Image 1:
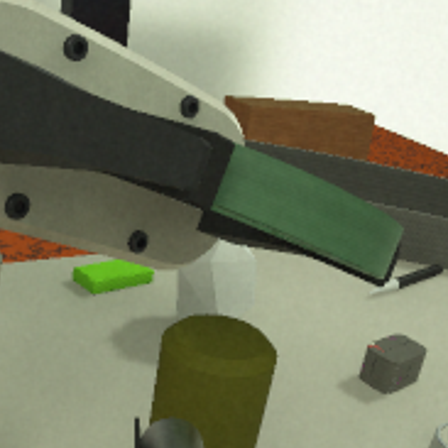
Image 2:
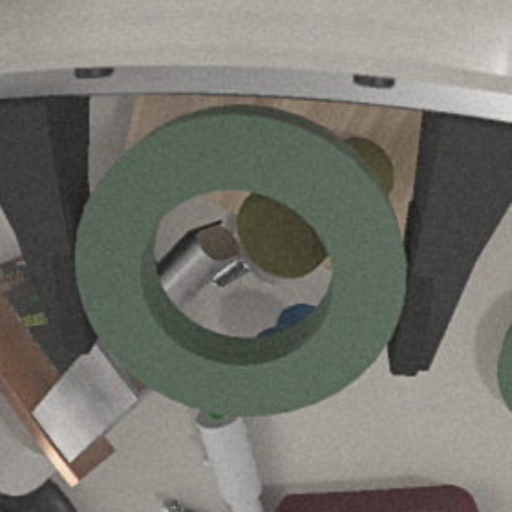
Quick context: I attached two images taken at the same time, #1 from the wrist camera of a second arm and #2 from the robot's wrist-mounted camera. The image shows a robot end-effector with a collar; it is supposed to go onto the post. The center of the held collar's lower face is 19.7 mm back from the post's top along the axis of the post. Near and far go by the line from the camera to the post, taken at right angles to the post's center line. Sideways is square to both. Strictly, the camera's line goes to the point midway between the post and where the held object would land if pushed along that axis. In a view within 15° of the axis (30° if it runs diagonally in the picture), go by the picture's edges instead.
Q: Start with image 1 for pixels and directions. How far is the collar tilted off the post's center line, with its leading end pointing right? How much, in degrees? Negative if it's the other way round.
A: -12
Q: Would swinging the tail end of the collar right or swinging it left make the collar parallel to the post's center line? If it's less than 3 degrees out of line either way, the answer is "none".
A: Left
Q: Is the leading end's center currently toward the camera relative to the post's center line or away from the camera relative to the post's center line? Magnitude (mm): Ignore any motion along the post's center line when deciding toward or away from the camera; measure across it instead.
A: Away, 5.3 mm
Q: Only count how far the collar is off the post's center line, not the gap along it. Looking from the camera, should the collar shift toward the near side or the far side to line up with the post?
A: Near side
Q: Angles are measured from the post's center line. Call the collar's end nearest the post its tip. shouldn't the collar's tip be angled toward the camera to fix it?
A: no
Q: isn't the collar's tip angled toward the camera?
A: yes
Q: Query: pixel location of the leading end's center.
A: (235, 217)
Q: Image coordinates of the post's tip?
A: (221, 335)
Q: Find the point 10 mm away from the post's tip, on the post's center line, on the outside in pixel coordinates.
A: (231, 283)
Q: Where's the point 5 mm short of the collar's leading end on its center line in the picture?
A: (246, 189)
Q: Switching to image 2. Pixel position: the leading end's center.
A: (242, 260)
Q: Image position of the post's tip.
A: (275, 236)
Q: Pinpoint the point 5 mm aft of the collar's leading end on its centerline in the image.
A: (238, 273)
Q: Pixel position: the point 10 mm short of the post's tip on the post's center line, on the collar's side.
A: (251, 256)
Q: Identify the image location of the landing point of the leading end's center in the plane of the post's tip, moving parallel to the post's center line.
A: (292, 221)
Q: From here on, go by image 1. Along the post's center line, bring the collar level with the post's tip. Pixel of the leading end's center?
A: (217, 321)
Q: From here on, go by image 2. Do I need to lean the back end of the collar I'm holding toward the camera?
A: No.
